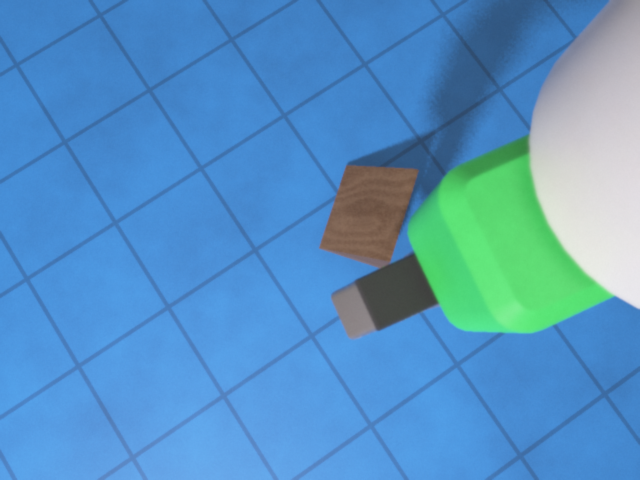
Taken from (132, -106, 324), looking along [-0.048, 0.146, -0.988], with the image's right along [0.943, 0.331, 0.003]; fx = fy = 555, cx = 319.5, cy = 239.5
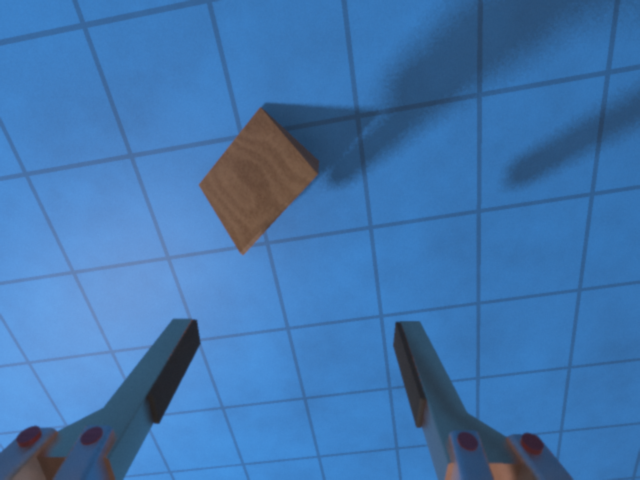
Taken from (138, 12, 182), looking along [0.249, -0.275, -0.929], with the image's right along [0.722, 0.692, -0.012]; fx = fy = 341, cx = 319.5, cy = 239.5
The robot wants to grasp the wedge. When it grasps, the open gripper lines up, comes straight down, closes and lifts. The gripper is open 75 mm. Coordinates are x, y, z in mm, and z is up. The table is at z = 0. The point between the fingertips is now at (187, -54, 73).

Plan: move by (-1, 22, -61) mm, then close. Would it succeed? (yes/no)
no
